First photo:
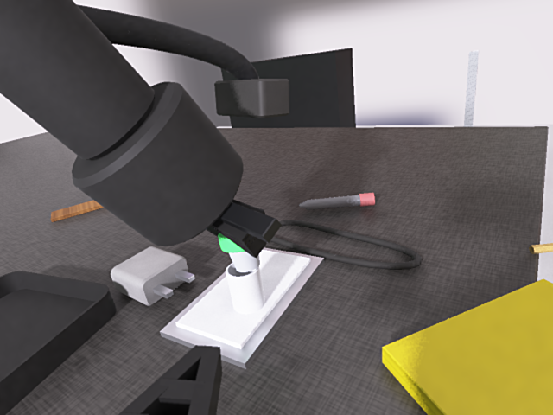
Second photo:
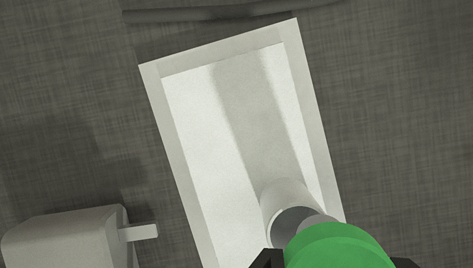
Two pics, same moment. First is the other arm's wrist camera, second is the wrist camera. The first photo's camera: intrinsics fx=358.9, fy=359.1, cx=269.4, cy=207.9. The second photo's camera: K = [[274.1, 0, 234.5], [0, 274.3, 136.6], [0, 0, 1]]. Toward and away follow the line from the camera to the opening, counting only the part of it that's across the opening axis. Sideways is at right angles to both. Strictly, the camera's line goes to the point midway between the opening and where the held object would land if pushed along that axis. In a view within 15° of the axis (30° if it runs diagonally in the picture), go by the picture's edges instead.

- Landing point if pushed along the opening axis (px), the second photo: (317, 232)
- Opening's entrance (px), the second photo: (299, 234)
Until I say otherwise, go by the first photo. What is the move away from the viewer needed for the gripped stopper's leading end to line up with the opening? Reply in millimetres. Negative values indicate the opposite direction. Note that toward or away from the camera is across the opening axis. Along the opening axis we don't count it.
4.8
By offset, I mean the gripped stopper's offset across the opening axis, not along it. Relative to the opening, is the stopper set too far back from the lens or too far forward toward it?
Too far forward toward the lens, 4.8 mm.
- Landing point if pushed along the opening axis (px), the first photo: (249, 270)
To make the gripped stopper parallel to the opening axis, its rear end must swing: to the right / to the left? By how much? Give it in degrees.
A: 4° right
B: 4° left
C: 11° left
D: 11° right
A
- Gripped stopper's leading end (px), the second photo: (321, 237)
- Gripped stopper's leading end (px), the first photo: (248, 265)
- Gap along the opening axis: 3.6 mm
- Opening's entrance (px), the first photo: (242, 267)
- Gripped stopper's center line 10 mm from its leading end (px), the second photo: (327, 255)
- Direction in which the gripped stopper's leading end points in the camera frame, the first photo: [0.22, 0.92, 0.32]
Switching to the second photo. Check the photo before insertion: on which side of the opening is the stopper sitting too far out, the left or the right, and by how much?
The right, 5.9 mm
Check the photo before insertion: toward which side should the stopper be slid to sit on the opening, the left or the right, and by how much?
The left, 5.9 mm
